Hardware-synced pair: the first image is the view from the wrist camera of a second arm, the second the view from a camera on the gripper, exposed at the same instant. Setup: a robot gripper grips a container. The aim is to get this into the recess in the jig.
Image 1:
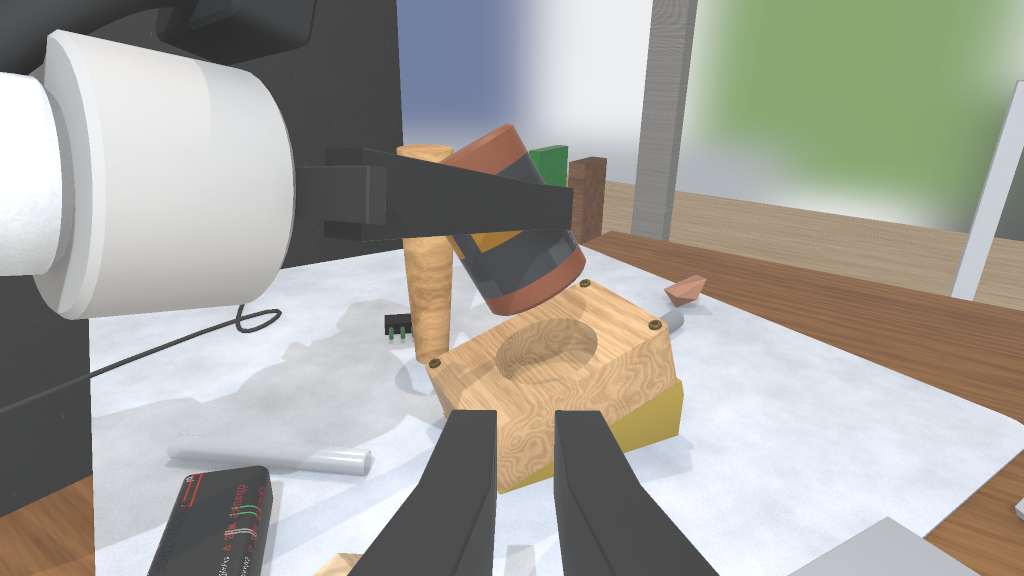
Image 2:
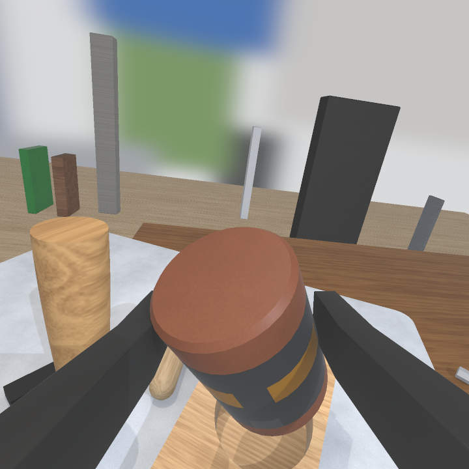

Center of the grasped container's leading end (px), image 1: [539, 287]
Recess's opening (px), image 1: [545, 349]
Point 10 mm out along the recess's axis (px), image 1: [541, 333]
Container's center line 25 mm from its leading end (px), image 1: [514, 243]
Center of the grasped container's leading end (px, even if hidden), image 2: [272, 374]
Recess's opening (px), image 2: [263, 413]
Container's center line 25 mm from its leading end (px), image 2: [258, 348]
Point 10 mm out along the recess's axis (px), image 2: [264, 406]
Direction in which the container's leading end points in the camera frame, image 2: [0.31, 0.74, 0.59]
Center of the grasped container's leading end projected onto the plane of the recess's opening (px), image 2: [267, 402]
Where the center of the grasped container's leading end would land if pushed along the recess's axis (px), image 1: [555, 343]

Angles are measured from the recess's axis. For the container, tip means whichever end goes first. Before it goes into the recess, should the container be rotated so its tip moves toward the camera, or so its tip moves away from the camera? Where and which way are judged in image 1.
It should be rotated so its tip moves away from the camera.

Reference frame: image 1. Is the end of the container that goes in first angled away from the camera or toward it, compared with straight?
toward

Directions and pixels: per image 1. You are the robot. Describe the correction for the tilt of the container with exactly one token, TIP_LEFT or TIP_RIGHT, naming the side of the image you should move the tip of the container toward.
TIP_LEFT

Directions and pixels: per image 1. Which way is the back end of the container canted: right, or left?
It's canted left.

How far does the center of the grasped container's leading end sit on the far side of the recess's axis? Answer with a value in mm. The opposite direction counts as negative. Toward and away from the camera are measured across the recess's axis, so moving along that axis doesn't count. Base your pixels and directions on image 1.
+2.0

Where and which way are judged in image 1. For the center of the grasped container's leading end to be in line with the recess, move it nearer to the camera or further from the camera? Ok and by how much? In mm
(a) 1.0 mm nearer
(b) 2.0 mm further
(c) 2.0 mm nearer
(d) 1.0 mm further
c
